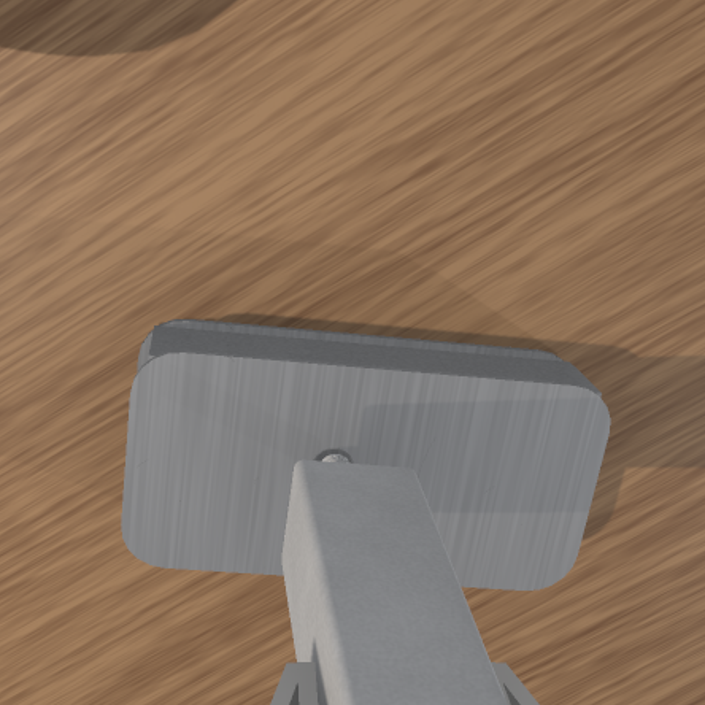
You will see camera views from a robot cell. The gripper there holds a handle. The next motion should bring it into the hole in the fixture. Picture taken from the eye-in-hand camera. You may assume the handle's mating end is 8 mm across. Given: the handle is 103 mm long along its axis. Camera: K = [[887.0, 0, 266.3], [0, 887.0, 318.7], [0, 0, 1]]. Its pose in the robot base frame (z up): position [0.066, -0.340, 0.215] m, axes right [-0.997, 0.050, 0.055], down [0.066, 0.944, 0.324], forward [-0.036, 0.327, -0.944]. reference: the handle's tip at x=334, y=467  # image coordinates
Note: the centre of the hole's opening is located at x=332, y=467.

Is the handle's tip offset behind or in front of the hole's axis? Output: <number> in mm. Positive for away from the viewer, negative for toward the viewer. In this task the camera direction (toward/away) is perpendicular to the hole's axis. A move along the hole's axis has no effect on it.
-1.6

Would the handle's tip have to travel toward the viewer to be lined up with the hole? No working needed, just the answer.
no

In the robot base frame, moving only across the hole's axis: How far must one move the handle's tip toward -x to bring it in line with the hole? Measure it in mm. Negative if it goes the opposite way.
-0.1

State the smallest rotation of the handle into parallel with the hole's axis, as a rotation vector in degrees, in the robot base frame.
[0, 0, 0]

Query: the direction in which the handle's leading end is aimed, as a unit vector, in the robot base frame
[0.00, 0.00, -1.00]

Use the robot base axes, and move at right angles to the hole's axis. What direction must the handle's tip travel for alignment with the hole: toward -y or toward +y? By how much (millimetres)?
1.7 mm +y

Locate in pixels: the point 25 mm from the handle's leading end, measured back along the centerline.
x=349, y=524

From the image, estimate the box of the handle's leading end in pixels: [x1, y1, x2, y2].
[318, 453, 350, 482]

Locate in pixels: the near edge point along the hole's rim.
x=328, y=451

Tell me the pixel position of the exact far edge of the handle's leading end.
x=338, y=481

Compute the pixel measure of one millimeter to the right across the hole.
4.1

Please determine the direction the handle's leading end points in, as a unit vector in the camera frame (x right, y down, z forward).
[-0.06, -0.32, 0.94]

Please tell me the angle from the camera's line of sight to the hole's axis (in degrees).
29

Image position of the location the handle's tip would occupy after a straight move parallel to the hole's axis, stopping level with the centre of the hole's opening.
x=332, y=461

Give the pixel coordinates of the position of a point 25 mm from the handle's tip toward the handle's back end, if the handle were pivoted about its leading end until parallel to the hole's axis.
x=349, y=524

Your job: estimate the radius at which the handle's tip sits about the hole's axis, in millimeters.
1.7
